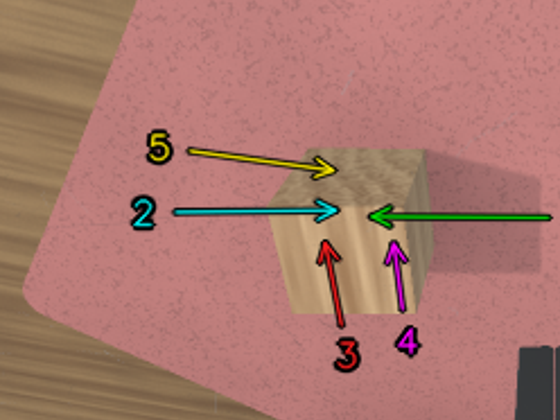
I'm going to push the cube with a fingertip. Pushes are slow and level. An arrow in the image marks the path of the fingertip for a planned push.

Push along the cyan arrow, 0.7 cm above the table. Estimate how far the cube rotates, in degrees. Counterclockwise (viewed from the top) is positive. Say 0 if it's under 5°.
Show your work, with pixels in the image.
The push goes from (175, 212) to (335, 210).
In the image, it goes mostly right.
The center of mass is at (360, 228). Projected to the push's height, it's at (369, 209).
The push's line passes through the center of mass.
Pushing right, through the center of mass, slides it with almost no turn.
Answer: 0
